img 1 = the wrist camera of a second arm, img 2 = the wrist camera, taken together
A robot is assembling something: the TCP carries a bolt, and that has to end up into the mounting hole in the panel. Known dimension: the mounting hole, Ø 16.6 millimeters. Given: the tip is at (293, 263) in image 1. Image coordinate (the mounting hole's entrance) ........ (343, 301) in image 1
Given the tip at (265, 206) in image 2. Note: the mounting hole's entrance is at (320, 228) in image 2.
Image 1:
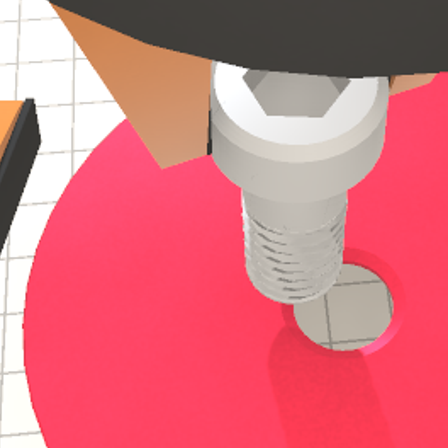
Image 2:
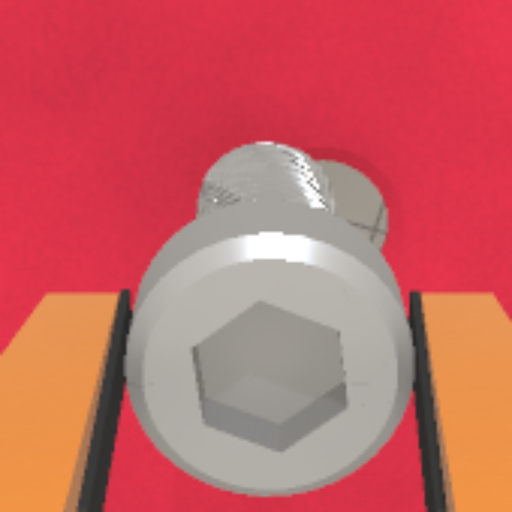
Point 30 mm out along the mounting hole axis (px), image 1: (346, 203)
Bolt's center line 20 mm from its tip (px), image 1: (294, 192)
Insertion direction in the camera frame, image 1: [-0.02, 0.58, 0.82]
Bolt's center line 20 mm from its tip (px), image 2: (267, 268)
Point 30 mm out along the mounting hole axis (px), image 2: (323, 332)
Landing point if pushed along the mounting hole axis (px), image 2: (266, 184)
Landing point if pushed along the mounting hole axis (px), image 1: (294, 286)
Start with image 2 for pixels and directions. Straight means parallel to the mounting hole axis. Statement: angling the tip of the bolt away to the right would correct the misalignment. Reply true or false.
true
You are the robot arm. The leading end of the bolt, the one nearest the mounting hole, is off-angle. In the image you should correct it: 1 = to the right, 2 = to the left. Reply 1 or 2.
1
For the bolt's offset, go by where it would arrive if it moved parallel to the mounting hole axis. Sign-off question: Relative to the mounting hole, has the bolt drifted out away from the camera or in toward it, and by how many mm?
In toward the camera, 5 mm
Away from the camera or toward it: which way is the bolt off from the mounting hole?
toward
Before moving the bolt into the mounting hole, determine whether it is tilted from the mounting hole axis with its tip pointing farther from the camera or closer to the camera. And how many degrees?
1° farther
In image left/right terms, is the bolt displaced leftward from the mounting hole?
Yes
